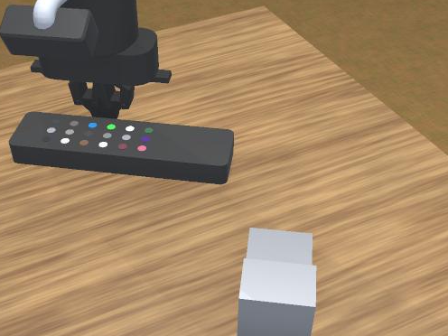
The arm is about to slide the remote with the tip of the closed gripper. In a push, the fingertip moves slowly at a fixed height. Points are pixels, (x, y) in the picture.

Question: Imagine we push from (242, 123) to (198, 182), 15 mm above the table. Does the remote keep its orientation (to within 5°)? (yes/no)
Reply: no
